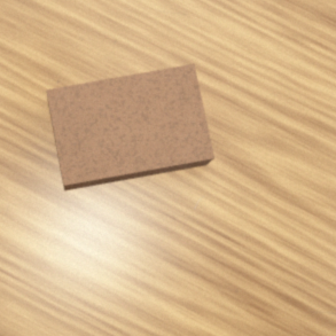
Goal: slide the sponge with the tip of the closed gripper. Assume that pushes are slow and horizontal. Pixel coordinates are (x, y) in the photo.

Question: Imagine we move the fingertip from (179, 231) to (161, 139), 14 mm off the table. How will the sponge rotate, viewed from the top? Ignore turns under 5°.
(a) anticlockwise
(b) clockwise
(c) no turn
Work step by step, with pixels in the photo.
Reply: In the photo, it goes mostly up.
The center of mass is at (128, 128).
The push's line passes right of the center of mass.
Pushing up, right of the center of mass, turns it counterclockwise.
Answer: a
